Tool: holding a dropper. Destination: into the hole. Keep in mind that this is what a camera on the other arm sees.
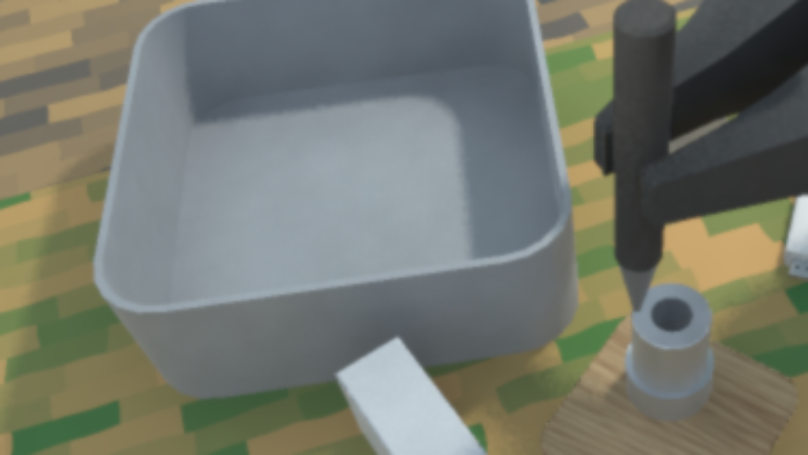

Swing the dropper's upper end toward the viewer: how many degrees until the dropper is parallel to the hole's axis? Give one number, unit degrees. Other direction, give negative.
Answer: 0.7

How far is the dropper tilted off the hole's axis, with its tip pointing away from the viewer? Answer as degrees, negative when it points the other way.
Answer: -0.7

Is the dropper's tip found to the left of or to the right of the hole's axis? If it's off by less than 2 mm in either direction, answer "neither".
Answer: Left

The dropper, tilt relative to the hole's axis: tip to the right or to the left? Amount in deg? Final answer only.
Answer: 1.0 degrees left

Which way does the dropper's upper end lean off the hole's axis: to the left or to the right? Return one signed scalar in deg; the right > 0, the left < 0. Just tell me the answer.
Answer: 1.0

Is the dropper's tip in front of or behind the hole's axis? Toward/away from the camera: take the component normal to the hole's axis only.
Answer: In front

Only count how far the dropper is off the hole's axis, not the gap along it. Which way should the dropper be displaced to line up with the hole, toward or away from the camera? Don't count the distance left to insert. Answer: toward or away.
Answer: away

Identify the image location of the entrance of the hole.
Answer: (671, 314)

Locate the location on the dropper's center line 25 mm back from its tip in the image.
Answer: (638, 250)

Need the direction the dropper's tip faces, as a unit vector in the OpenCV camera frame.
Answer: [0.03, 0.61, 0.79]

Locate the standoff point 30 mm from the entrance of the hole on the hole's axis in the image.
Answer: (674, 248)

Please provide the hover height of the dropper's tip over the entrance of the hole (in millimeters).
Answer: 11.7

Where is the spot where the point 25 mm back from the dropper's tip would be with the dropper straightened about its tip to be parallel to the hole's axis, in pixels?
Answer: (636, 251)

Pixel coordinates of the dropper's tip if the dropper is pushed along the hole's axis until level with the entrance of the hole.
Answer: (636, 333)

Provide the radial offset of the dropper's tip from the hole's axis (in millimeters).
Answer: 11.6
